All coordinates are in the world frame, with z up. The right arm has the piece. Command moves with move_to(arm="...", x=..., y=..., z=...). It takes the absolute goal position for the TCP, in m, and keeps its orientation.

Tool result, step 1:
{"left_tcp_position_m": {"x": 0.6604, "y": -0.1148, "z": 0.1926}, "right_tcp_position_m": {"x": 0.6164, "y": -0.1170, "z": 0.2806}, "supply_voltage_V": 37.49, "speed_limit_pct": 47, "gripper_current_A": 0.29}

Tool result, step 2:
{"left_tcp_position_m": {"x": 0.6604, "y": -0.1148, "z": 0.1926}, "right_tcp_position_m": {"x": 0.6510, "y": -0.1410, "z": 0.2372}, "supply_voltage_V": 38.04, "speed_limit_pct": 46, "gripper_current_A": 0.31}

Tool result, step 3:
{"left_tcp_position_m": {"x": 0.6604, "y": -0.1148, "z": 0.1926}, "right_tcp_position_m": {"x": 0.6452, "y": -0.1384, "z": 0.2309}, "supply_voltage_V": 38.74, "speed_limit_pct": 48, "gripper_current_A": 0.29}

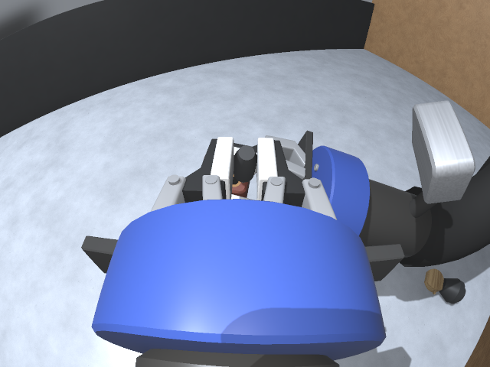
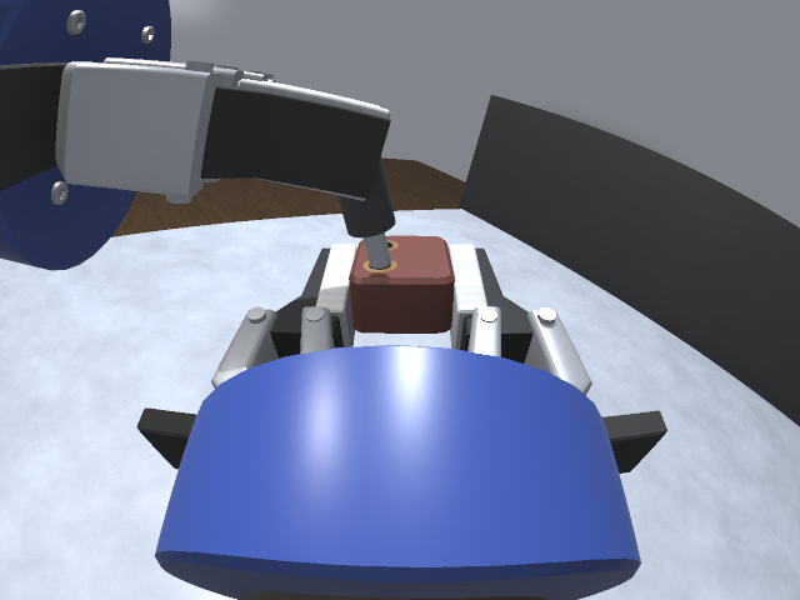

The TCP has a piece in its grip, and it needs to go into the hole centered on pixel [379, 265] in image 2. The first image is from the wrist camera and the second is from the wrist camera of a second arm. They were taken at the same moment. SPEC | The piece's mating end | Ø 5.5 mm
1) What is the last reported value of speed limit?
48%

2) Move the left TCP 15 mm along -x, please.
move_to(arm="left", x=0.6454, y=-0.1148, z=0.1926)

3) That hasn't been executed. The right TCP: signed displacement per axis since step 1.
{"x": 0.0288, "y": -0.0214, "z": -0.0497}
